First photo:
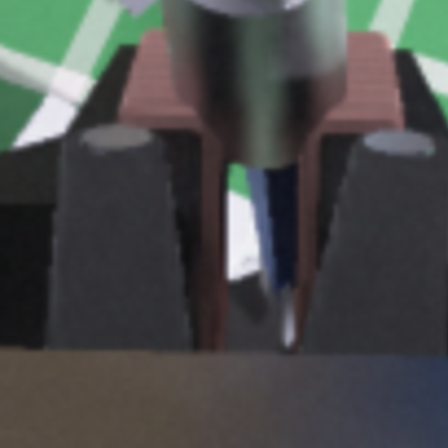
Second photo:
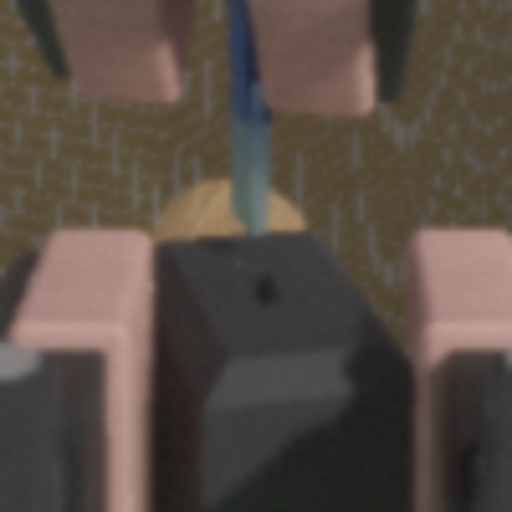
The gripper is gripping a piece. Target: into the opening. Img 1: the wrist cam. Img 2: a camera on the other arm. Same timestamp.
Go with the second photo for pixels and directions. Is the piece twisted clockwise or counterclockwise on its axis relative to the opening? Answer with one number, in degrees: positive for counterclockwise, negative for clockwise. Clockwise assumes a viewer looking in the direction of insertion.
-0.3
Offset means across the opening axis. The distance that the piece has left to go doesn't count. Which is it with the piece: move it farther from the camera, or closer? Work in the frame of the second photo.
Move it closer to the camera, 5 mm.
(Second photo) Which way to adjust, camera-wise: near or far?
Near.
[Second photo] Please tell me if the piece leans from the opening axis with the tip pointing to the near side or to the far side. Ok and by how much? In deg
near side, 5.8 degrees
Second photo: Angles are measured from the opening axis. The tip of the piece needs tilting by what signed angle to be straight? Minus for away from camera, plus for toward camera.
-5.8°
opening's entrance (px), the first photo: (297, 376)
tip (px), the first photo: (281, 313)
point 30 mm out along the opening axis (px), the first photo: (301, 247)
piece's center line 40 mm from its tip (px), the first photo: (259, 72)
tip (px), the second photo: (251, 225)
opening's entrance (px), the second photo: (262, 284)
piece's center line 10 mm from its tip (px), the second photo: (250, 89)
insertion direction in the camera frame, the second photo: [-0.03, 0.95, 0.31]
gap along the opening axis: 2 mm
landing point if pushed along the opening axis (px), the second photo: (250, 255)
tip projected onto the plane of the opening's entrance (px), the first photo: (281, 322)
